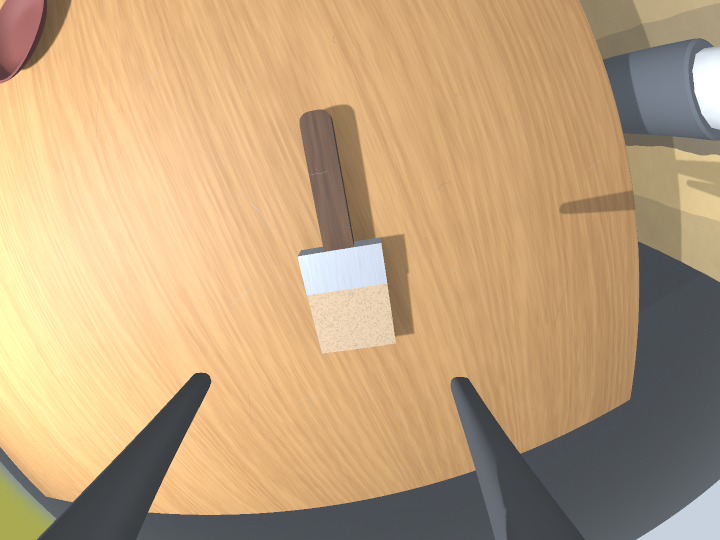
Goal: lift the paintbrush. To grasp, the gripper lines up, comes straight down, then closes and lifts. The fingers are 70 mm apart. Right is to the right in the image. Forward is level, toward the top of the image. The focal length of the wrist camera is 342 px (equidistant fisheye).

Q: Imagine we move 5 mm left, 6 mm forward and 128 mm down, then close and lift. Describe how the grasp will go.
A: It's held firmly, and lifts cleanly.
